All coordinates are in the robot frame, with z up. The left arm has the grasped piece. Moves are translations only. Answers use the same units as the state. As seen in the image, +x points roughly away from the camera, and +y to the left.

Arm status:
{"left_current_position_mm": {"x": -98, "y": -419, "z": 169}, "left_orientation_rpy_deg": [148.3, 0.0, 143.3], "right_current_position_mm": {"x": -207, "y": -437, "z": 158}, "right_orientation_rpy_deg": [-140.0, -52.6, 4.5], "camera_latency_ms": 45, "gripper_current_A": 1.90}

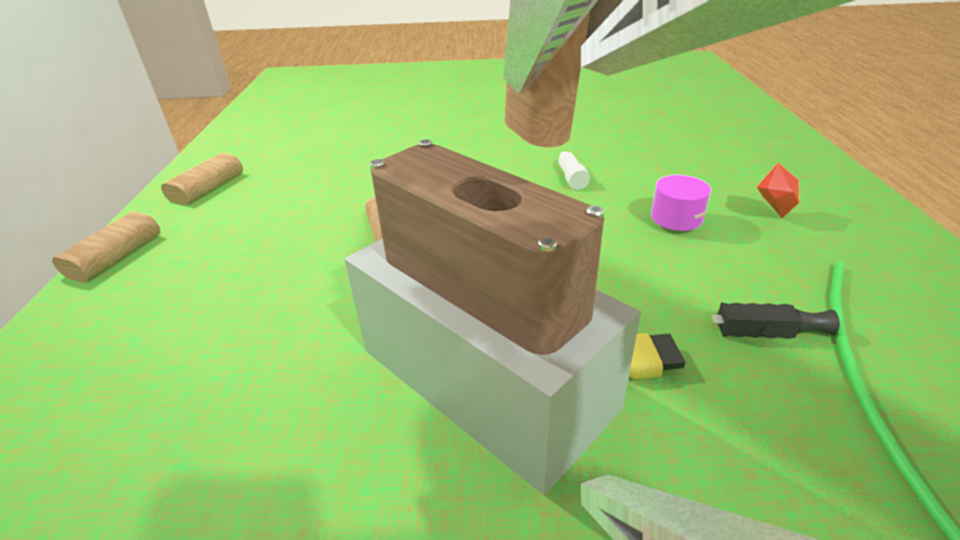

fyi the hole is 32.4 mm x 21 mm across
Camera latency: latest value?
45 ms
